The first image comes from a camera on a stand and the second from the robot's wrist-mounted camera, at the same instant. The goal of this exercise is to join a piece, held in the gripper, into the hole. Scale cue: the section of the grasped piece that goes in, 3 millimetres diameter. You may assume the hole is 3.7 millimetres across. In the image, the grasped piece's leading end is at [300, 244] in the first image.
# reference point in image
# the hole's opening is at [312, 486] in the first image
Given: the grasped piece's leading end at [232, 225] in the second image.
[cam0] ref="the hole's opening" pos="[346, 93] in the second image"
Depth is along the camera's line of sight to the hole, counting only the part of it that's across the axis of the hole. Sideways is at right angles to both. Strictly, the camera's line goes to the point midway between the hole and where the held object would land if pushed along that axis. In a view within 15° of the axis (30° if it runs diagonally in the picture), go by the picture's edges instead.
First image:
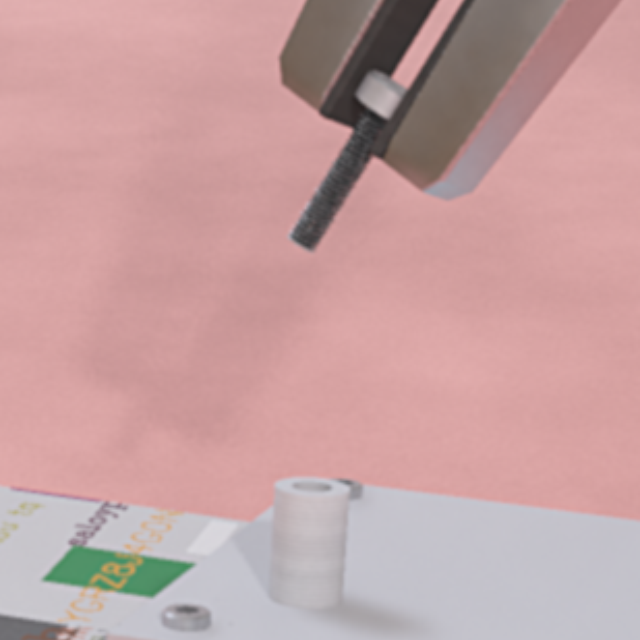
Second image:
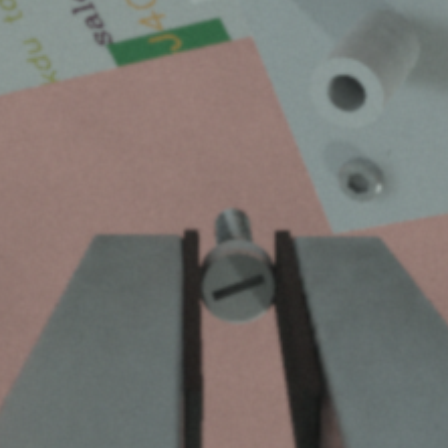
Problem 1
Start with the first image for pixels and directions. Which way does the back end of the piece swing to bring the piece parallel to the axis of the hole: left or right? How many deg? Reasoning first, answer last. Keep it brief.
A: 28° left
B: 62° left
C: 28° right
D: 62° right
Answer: Tip at [300, 244]
10 mm back along its center line: [359, 148]
If it were straight, that would be at [307, 131]
The difference has a component of 53.5 px right
At about 11.37 px/mm, that's 53.5 / 11.37 = 4.7 mm
Its back end leans asin(4.7 / 10) = 28° that way, so its tip points left
=> A
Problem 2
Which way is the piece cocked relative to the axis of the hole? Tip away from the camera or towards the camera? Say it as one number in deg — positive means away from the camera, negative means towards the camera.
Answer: 2
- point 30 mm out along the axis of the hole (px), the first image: [333, 157]
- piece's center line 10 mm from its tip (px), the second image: [236, 261]
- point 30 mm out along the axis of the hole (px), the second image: [216, 262]
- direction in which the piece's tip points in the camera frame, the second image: [0.00, -0.27, 0.96]
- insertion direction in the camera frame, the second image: [0.40, -0.48, 0.78]
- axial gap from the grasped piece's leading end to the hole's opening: 22.1 mm
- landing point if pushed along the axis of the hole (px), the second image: [326, 105]
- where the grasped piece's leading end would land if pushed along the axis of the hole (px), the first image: [286, 485]
